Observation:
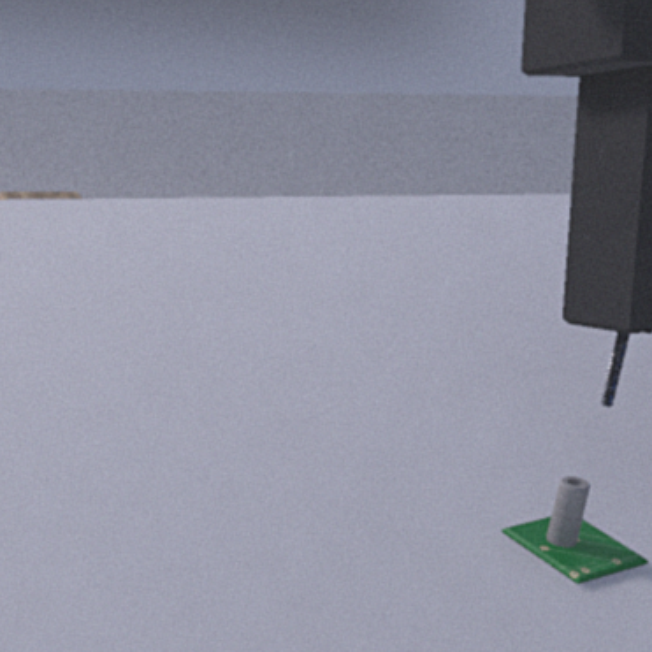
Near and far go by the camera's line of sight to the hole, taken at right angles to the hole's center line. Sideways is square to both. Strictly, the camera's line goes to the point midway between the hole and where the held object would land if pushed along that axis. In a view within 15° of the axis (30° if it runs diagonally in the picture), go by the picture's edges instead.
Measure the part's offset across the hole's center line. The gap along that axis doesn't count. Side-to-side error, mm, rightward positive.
2.6 mm
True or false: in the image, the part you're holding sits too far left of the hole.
False
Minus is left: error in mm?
2.6 mm
